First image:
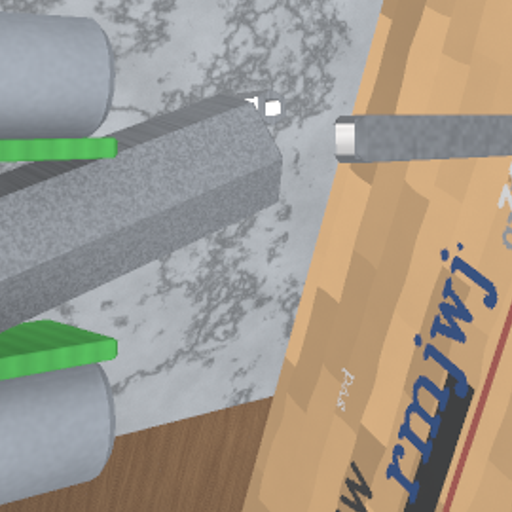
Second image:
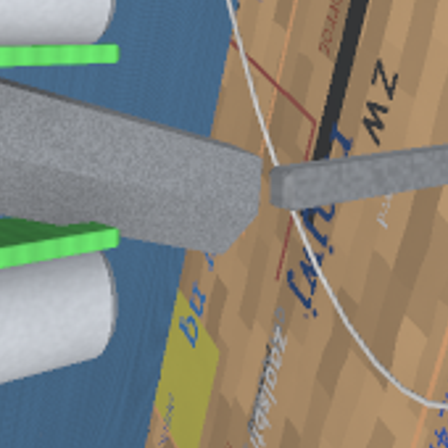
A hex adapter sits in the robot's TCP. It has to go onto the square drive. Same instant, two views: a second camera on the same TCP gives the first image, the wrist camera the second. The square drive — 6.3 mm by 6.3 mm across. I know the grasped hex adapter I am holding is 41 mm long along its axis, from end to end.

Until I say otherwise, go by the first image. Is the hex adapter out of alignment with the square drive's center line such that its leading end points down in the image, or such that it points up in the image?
up
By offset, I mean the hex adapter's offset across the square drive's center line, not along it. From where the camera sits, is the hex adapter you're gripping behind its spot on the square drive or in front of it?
Behind
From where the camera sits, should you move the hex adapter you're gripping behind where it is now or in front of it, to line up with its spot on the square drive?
In front
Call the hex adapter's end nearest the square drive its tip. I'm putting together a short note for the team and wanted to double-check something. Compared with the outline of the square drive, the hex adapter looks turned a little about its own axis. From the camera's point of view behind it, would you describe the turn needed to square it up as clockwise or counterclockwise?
Counterclockwise
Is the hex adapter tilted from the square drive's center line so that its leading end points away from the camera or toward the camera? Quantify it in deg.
toward, 6 deg
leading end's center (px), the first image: [251, 146]
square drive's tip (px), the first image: [345, 139]
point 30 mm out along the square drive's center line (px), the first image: [119, 144]
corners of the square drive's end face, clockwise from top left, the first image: [332, 120], [357, 118], [358, 158], [333, 159]
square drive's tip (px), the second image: [276, 189]
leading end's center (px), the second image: [230, 198]
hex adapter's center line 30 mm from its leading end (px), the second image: [13, 147]
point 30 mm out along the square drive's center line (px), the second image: [66, 220]
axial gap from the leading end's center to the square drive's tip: 10.4 mm
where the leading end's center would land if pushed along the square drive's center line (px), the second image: [296, 188]
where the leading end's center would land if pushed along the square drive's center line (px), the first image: [319, 144]
